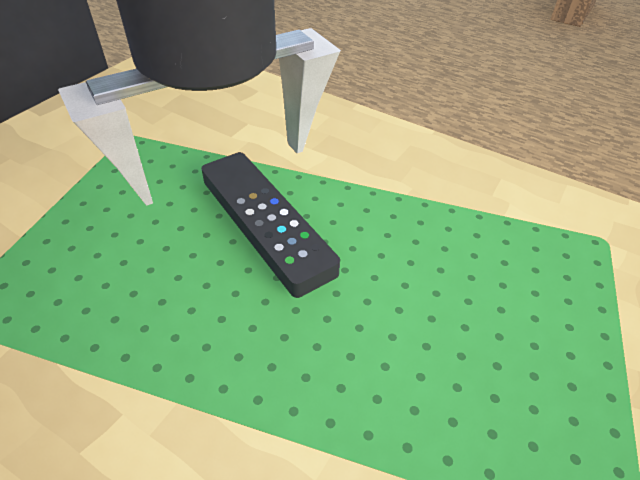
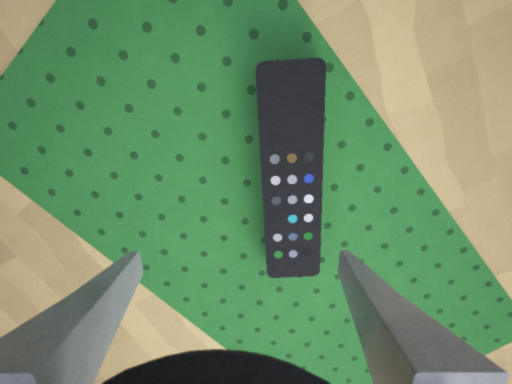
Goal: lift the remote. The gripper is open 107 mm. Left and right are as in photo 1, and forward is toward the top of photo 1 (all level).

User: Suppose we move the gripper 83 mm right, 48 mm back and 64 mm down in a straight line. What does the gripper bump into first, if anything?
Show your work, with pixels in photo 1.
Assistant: Path of the gripper's tip: (225, 171) to (340, 284)
Height above the table: 85 mm to 21 mm
Nothing is in the way.
Answer: Nothing
